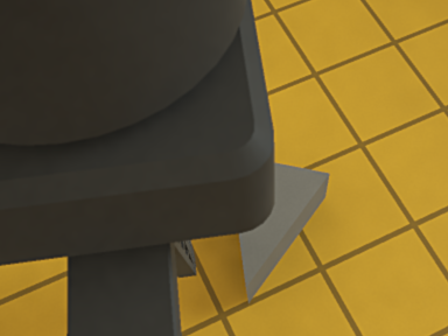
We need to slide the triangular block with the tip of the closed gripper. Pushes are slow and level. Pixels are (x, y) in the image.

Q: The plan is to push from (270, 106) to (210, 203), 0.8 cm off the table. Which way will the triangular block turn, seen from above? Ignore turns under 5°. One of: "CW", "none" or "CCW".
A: CCW
